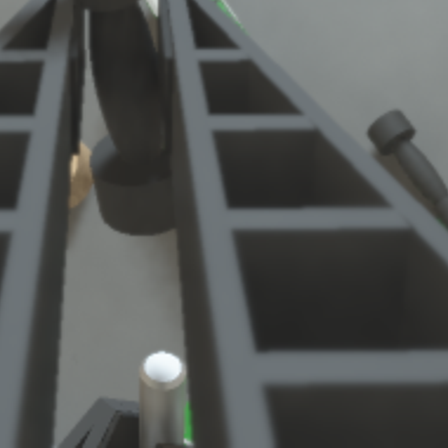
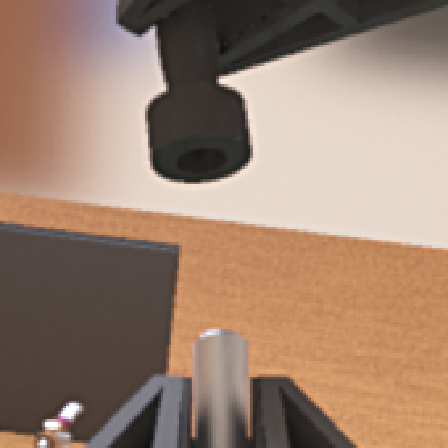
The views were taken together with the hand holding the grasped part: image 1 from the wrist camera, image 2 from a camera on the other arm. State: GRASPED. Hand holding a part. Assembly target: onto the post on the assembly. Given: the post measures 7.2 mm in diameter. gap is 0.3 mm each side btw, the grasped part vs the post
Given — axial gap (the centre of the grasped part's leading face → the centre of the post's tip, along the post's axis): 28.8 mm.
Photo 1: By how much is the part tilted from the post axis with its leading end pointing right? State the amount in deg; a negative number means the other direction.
9.4
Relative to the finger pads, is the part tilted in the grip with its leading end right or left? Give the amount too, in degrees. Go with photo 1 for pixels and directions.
9.4° right
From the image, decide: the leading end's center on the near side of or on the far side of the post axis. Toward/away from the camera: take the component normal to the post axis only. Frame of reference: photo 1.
far side
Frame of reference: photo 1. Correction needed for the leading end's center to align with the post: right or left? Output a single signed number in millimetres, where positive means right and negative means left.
2
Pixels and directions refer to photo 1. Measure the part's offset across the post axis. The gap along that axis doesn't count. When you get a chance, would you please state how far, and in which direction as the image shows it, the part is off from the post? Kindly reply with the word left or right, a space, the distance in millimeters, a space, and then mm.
left 2 mm
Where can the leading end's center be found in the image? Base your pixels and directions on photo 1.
x=150, y=201
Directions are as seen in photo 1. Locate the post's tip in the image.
x=162, y=367
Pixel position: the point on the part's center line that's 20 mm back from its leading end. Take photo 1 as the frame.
x=128, y=83
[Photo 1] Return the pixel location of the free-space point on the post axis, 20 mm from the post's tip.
x=164, y=260
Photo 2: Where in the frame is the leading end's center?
x=202, y=160
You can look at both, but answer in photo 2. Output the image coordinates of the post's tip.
x=221, y=339
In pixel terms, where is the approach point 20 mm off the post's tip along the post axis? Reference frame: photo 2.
x=221, y=211
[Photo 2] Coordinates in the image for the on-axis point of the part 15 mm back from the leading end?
x=191, y=73
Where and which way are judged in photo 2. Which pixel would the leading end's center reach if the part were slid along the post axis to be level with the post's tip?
x=200, y=339
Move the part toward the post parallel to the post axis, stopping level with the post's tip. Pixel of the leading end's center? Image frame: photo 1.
x=149, y=356
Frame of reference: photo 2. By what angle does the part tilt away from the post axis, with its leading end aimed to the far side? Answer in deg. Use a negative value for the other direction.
6.6
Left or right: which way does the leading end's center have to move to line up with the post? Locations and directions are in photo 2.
right
